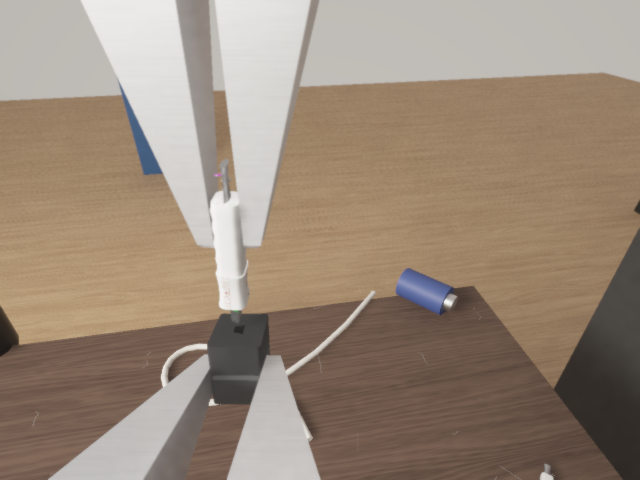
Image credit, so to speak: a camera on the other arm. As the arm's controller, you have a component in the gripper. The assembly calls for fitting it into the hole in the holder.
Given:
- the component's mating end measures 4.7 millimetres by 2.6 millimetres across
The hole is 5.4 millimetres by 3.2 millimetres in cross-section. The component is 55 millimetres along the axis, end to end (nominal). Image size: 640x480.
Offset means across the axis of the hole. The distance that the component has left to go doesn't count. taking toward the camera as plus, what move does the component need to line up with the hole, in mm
+1.9 mm

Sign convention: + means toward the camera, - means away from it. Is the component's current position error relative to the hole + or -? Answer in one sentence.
The error is -.

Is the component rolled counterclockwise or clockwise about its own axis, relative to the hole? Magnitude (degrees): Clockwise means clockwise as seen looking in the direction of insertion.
Can't tell exactly from this view: somewhere between 18° clockwise and 11° counterclockwise. A closer look or another angle would help.

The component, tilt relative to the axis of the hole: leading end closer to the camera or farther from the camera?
Farther

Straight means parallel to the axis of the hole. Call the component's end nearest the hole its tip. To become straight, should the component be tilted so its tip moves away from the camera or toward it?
It should be tilted so its tip moves toward the camera.

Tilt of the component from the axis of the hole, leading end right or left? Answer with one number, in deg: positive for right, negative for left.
0

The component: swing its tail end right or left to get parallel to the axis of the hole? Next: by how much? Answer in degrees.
0°

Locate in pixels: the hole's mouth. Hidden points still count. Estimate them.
[239, 329]

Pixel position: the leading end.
[236, 320]

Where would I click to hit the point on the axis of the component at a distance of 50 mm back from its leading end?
[225, 181]

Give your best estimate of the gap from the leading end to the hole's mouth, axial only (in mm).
1.9 mm

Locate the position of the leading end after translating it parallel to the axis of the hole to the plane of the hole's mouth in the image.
[237, 326]
